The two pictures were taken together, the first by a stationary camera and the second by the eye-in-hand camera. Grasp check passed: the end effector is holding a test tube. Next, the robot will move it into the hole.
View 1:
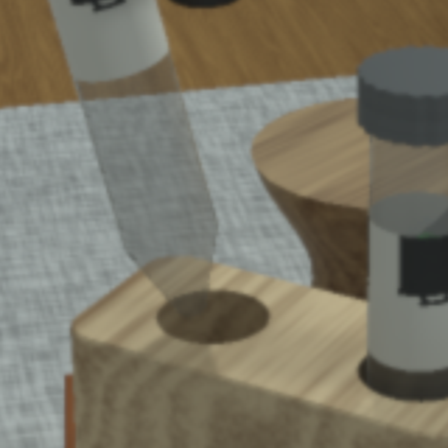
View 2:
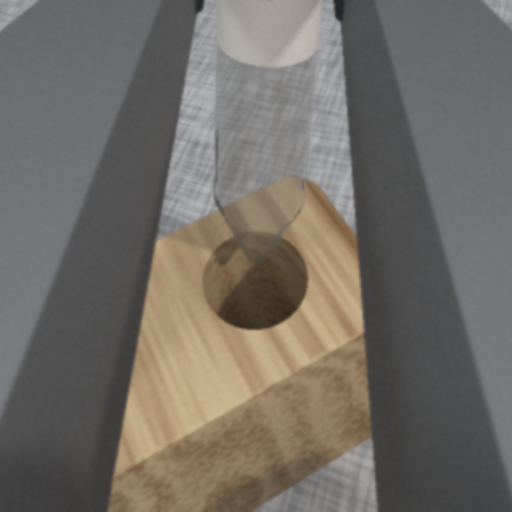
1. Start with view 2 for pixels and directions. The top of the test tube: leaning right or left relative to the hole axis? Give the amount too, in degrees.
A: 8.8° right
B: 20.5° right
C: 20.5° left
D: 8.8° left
A
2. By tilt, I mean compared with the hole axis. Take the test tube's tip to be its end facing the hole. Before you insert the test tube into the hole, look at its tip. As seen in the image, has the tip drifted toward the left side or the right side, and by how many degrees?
The left side, 8.8 degrees
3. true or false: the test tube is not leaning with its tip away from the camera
true
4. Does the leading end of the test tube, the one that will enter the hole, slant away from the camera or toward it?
toward
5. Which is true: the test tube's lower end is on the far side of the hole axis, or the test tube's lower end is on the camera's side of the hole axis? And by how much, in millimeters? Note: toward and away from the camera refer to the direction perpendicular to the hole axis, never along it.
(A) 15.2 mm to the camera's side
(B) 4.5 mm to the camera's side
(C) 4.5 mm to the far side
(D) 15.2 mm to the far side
C
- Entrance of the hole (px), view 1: (212, 316)
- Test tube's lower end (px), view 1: (193, 311)
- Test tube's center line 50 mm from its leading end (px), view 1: (131, 100)
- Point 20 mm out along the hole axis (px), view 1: (211, 232)
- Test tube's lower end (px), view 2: (255, 254)
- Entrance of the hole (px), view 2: (254, 278)
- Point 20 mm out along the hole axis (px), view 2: (246, 227)
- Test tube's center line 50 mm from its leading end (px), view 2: (265, 75)
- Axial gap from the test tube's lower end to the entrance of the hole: 2.3 mm
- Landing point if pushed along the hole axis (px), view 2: (256, 259)
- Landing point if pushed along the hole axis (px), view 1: (193, 321)
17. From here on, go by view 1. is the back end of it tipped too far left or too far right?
left
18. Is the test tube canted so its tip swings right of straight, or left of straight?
Right
